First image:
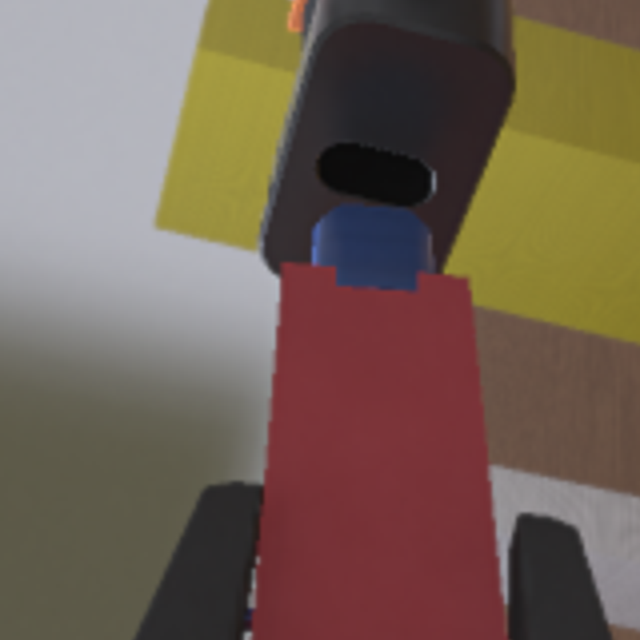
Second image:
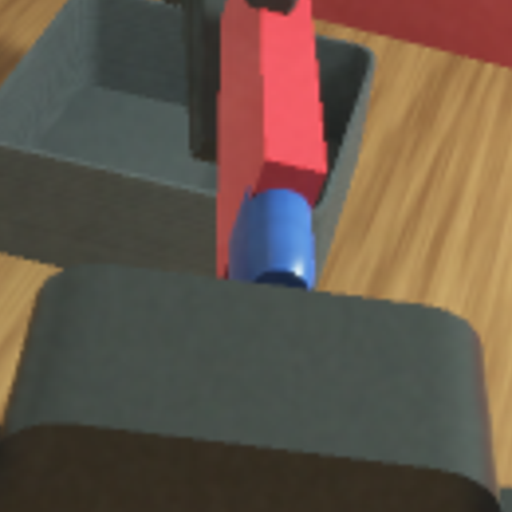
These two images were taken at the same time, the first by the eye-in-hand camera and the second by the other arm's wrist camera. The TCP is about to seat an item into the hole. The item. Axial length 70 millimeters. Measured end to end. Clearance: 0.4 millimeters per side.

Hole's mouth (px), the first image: [375, 176]
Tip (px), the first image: [372, 227]
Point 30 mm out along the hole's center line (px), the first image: [355, 372]
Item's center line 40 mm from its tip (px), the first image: [375, 522]
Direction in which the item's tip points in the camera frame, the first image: [-0.02, -0.58, 0.81]
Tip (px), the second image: [271, 311]
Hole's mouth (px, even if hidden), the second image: [255, 364]
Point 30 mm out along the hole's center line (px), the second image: [271, 157]
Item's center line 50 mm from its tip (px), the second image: [262, 41]
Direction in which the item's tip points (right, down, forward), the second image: [0.01, 0.59, -0.80]
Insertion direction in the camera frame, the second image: [-0.06, 0.63, -0.77]
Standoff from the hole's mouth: 7.3 mm
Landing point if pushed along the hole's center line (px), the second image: [267, 369]
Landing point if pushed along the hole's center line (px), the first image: [376, 185]
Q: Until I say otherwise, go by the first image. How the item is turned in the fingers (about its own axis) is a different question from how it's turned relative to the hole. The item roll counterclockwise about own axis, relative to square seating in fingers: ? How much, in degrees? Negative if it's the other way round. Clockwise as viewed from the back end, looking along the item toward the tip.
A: 0
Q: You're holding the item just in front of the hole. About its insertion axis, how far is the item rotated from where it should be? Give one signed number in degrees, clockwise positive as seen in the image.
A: -9°
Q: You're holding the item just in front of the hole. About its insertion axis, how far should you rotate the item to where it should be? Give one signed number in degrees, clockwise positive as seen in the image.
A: +9°
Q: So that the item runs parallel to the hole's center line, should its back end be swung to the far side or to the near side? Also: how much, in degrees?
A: Far side, 3 deg
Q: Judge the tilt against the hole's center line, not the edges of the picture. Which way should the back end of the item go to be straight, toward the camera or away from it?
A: Away from the camera, by 3°.
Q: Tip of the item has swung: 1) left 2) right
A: 1
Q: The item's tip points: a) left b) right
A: a
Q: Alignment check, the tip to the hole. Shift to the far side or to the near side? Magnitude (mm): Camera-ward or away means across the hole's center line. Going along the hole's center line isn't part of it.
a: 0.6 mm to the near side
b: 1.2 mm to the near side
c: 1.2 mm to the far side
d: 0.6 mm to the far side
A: b
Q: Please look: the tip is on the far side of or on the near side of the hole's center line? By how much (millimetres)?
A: Far side, 1.2 mm
